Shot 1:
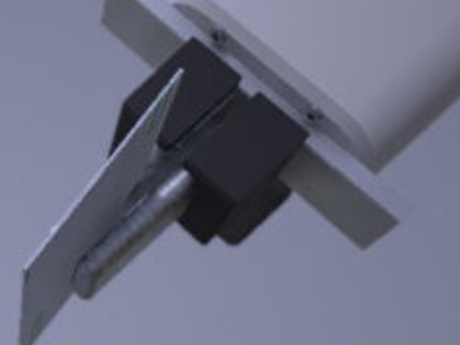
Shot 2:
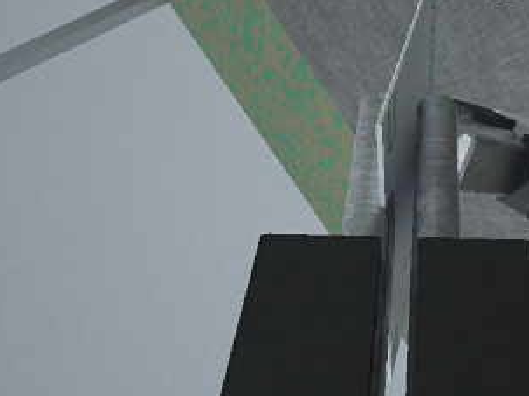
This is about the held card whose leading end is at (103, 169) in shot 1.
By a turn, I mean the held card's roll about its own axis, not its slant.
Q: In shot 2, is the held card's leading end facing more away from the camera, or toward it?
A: Away
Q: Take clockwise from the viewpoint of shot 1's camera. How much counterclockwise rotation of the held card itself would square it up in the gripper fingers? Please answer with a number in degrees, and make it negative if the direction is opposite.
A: -9
